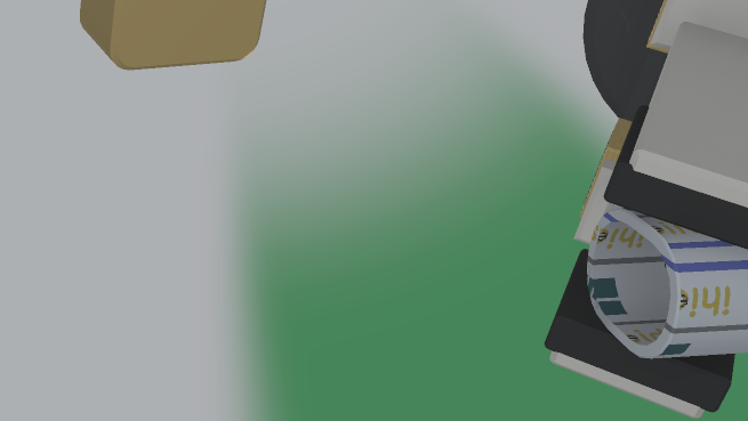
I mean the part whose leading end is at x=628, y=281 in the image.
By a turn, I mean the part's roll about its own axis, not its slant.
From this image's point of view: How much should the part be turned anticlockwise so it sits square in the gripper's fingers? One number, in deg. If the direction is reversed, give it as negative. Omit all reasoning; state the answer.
-10
